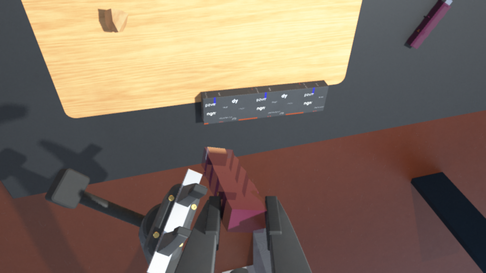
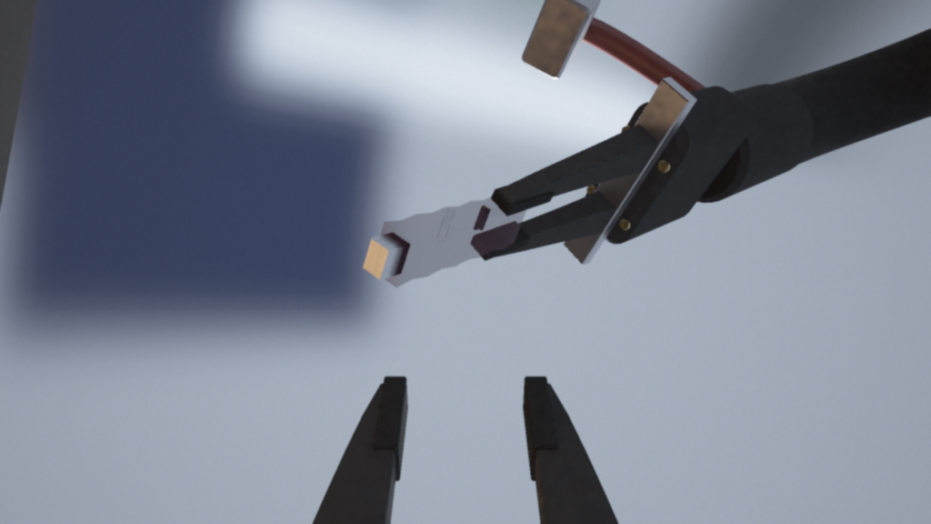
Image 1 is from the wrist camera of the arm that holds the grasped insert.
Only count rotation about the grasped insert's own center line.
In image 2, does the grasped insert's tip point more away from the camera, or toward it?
toward
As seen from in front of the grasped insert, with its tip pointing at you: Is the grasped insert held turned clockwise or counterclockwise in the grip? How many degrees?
counterclockwise, 12°
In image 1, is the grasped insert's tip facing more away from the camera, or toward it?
away
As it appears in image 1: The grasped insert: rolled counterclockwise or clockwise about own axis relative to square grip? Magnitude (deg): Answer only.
clockwise, 12°
